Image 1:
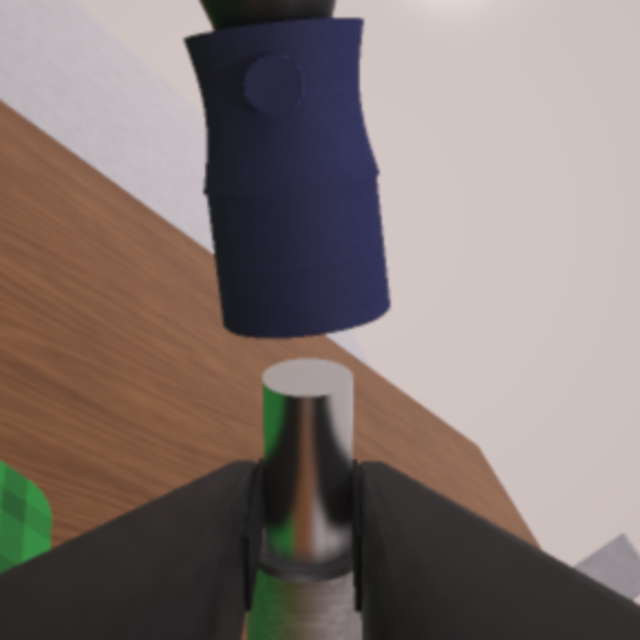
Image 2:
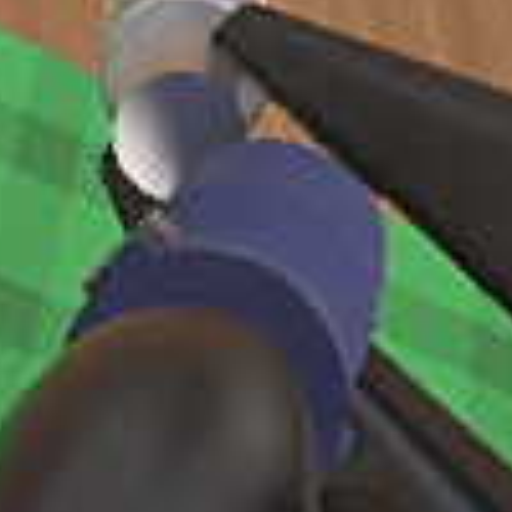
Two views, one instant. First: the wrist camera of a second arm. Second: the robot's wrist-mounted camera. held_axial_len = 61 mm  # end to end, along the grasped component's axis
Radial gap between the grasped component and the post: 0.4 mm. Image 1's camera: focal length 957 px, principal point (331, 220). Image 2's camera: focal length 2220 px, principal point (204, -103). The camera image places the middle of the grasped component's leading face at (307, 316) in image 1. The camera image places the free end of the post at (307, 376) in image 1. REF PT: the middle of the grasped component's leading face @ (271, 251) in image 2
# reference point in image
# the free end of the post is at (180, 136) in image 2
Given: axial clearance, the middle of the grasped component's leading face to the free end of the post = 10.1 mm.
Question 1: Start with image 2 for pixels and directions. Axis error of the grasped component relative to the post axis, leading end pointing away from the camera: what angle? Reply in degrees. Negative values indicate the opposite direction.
0
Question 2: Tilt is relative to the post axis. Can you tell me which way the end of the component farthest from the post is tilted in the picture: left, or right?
Left
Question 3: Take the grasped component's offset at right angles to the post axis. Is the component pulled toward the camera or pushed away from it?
pushed
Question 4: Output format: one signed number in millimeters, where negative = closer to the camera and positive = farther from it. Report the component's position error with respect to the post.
5.6
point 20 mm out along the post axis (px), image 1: (306, 195)
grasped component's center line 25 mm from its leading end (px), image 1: (276, 53)
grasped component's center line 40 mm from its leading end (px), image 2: (156, 478)
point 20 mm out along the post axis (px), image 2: (176, 214)
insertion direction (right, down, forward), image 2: [0.00, -0.14, 0.99]
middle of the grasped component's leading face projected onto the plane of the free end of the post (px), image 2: (268, 210)
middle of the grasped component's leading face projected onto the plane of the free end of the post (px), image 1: (307, 412)
